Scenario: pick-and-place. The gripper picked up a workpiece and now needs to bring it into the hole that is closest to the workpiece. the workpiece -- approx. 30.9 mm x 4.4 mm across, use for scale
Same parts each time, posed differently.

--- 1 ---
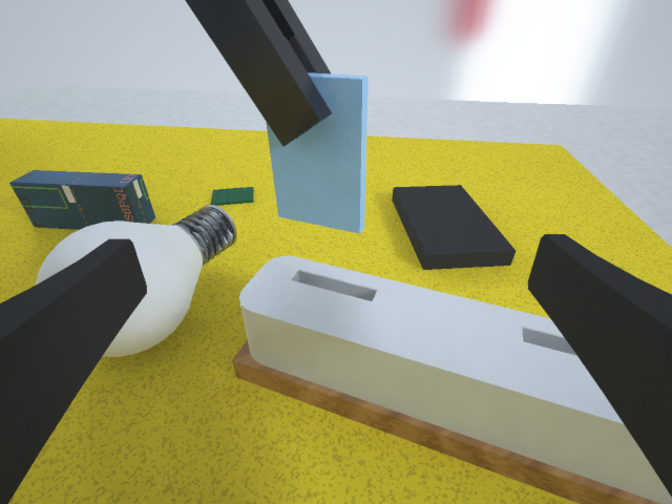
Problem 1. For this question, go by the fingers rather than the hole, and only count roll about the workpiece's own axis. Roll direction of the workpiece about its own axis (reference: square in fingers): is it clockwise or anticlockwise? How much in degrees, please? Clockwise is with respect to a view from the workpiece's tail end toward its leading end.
0°

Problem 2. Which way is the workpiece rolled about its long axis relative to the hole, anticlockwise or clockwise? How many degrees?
clockwise, 2°

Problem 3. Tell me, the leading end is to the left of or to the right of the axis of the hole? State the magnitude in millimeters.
left, 4.5 mm

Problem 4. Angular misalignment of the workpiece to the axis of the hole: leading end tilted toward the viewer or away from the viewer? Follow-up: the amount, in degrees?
toward, 1°

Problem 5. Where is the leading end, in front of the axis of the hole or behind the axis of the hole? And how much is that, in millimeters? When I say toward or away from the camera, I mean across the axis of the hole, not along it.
behind, 2.1 mm

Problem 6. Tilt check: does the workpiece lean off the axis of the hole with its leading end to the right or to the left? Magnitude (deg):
right, 1°

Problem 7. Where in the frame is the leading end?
[320, 222]

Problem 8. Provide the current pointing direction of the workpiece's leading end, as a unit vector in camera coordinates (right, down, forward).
[0.02, 0.82, 0.57]

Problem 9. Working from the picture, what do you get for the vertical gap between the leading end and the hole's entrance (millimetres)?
26.8 mm

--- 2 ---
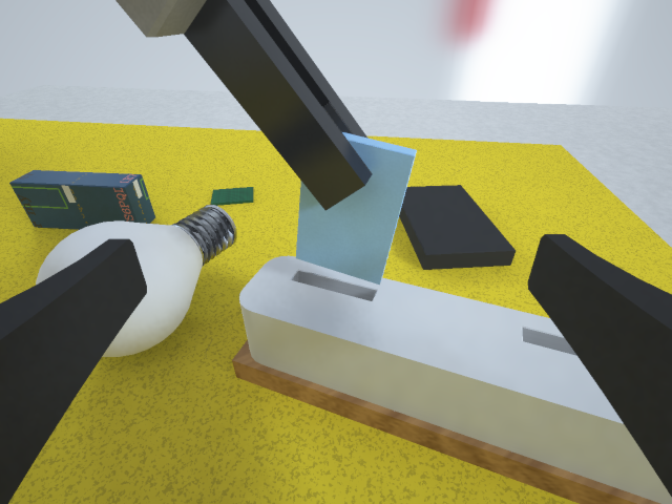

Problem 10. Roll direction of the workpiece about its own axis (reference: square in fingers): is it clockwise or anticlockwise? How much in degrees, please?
0°

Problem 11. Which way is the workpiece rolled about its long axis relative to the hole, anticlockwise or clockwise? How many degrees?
anticlockwise, 3°

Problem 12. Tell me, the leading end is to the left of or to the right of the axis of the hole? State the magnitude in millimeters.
right, 2.0 mm

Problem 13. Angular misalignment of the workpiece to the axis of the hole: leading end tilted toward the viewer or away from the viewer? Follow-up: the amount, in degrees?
away, 3°

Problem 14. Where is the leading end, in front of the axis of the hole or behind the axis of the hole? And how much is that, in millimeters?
in front, 6.0 mm

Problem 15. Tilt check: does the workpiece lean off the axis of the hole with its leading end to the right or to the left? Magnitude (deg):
left, 7°

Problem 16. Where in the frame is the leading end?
[338, 268]

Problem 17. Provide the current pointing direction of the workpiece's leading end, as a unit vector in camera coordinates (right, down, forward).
[-0.12, 0.78, 0.61]

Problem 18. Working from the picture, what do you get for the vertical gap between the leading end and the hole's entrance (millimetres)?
13.0 mm
